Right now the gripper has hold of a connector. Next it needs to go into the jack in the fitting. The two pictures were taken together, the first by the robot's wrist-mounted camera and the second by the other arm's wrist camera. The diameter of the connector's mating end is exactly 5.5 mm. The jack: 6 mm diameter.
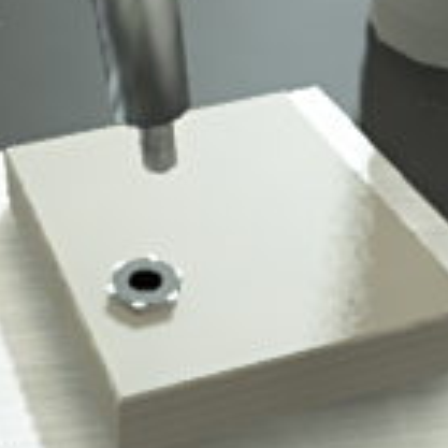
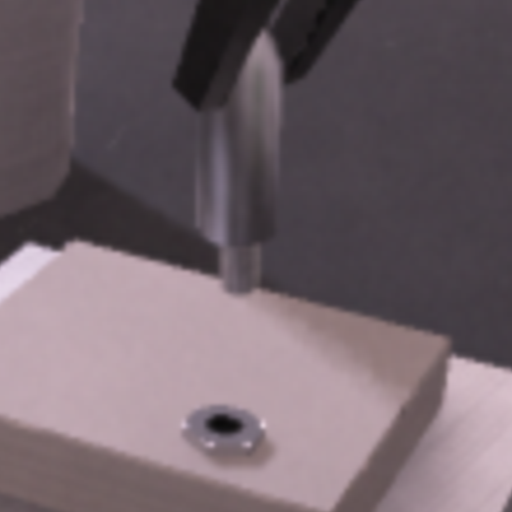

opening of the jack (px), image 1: (145, 280)
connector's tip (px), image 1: (161, 166)
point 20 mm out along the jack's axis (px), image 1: (145, 183)
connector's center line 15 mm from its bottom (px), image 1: (148, 82)
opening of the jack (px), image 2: (224, 425)
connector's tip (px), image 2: (239, 289)
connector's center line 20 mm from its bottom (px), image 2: (238, 172)
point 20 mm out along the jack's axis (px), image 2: (235, 309)
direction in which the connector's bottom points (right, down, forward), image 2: [-0.02, 0.88, 0.47]
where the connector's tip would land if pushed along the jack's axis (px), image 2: (227, 415)
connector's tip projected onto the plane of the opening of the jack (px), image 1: (159, 274)
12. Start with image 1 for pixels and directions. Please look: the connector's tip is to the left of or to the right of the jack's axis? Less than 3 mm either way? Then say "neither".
neither
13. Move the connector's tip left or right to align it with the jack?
left
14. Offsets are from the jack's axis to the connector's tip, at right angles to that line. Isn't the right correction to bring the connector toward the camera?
Yes
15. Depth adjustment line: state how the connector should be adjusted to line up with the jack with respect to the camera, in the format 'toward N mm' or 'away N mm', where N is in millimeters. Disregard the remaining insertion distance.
toward 2 mm
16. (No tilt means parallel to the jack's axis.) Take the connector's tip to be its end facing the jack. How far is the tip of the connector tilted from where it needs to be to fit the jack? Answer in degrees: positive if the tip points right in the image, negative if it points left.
+8°
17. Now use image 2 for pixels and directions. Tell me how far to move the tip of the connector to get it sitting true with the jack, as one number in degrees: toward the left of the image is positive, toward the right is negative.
5°
